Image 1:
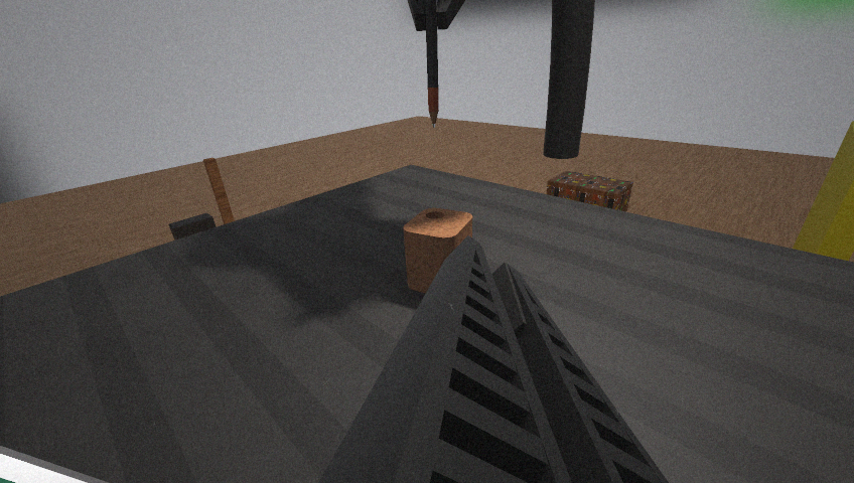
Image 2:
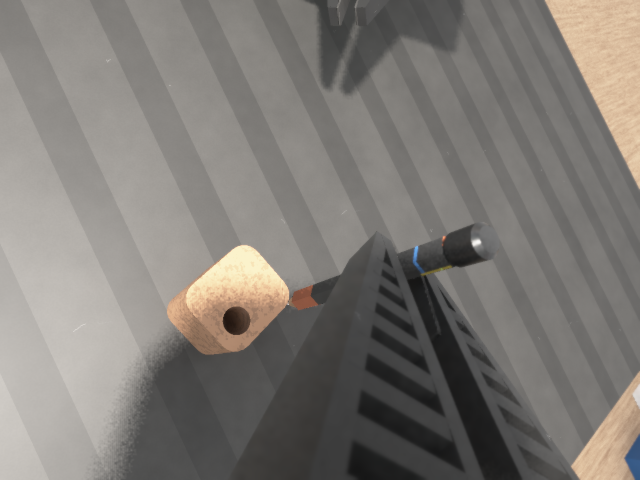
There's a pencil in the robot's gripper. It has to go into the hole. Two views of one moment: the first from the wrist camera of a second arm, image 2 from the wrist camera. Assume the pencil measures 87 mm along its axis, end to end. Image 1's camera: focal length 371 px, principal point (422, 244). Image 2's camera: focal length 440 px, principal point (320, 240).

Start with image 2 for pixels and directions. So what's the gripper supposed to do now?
It's lined up and straight, so slide it straight in.
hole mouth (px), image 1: (435, 215)
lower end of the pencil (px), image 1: (434, 127)
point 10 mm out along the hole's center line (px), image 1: (434, 201)
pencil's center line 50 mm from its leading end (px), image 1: (431, 37)
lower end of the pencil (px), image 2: (288, 303)
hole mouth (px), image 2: (236, 320)
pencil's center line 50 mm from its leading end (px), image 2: (370, 277)
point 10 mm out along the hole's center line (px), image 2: (243, 318)
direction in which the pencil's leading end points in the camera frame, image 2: [-0.47, 0.26, 0.84]
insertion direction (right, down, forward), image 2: [-0.48, 0.25, 0.84]
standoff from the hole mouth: 59.5 mm
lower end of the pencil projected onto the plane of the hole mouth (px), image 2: (234, 320)
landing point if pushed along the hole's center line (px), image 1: (436, 214)

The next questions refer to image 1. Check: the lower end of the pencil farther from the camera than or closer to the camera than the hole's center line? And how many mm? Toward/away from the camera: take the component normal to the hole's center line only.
farther, 0.5 mm
